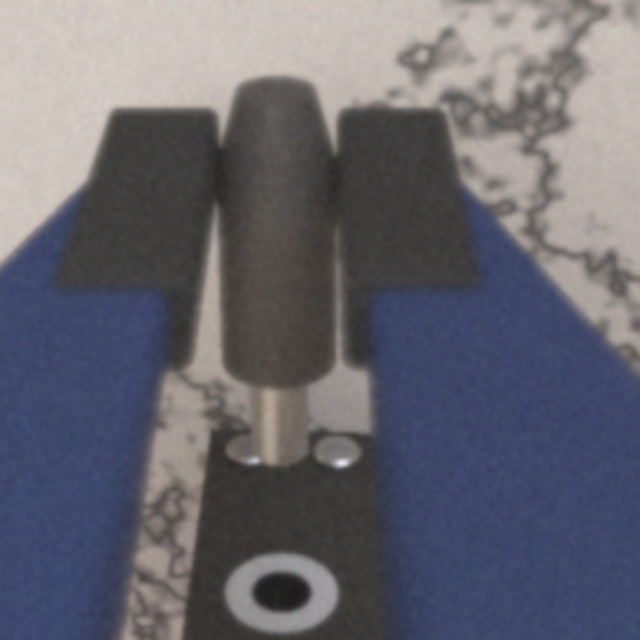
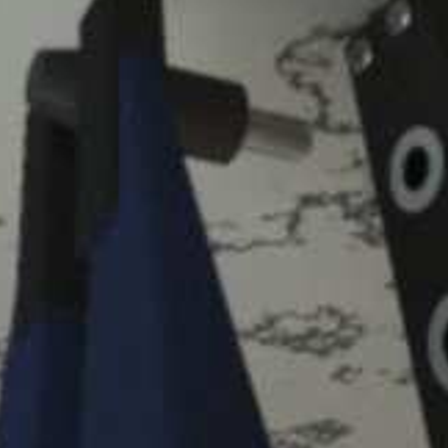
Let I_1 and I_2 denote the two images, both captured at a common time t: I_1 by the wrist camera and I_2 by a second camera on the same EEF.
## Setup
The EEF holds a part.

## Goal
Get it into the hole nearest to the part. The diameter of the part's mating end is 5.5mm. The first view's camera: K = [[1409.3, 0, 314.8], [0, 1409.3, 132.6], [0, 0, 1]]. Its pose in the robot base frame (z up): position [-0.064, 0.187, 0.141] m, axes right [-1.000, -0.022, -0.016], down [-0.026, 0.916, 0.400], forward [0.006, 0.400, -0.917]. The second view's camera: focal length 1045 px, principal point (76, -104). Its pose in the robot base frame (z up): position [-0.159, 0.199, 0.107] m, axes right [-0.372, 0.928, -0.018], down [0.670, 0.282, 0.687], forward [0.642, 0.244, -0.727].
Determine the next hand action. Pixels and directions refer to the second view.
It's lined up and straight, so slide it straight in.
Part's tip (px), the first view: (280, 454)
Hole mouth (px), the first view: (281, 592)
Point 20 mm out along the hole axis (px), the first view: (284, 427)
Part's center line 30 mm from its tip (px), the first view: (276, 172)
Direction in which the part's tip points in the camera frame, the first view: [0.00, 0.92, 0.40]
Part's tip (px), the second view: (305, 141)
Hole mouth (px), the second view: (416, 168)
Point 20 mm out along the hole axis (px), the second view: (285, 134)
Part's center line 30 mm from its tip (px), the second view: (92, 90)
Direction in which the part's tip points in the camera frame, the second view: [0.94, 0.27, 0.23]
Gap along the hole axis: 16.8 mm
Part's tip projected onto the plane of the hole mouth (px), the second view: (414, 169)
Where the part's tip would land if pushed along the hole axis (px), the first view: (278, 592)
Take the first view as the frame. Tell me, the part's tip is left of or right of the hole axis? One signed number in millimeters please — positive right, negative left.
-0.3
